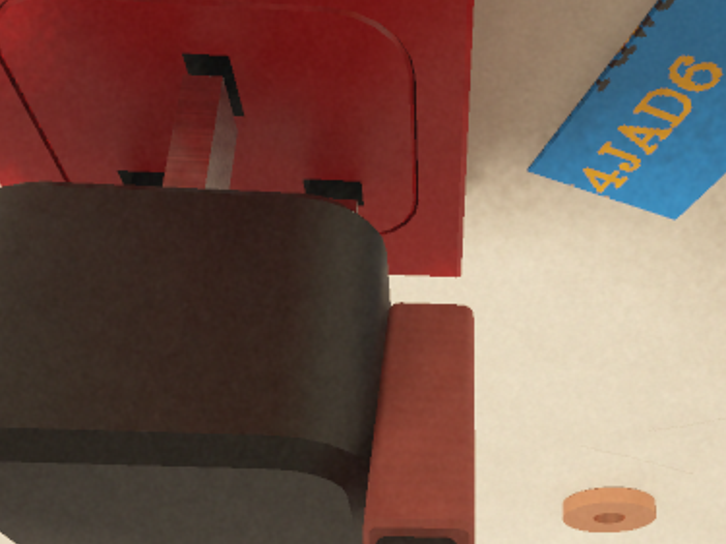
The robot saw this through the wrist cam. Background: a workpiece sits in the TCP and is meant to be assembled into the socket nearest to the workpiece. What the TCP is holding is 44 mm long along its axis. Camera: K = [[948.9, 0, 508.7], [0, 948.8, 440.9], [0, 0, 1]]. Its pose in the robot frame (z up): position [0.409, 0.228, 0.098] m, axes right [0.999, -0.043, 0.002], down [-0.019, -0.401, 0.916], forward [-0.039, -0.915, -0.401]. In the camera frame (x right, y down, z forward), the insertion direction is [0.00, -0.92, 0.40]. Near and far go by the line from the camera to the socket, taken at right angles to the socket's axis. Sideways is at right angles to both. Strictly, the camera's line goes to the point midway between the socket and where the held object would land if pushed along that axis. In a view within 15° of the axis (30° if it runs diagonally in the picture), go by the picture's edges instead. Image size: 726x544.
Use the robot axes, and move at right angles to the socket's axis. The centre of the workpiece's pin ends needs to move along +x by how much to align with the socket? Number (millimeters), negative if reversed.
0.0
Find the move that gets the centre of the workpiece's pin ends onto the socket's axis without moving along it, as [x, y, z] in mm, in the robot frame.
[0.0, -0.1, 0.0]
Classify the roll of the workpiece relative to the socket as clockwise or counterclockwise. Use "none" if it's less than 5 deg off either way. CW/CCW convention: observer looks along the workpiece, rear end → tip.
none
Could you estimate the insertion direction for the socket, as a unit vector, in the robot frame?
[0.00, 0.00, -1.00]
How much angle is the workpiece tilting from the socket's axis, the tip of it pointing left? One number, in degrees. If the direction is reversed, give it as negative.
0
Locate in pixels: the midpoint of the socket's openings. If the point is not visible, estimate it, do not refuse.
(228, 135)
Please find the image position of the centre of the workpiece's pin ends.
(226, 148)
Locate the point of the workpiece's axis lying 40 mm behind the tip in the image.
(175, 477)
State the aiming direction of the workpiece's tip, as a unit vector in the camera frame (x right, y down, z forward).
[0.00, -0.92, 0.40]
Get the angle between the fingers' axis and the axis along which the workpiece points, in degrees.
26 deg
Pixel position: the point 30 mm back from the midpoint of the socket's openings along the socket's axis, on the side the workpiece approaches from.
(193, 367)
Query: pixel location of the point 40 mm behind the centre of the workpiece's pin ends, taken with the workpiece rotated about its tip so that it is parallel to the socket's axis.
(177, 477)
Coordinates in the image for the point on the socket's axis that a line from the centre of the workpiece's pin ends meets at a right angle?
(226, 149)
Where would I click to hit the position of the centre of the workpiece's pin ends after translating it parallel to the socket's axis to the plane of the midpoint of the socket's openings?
(228, 134)
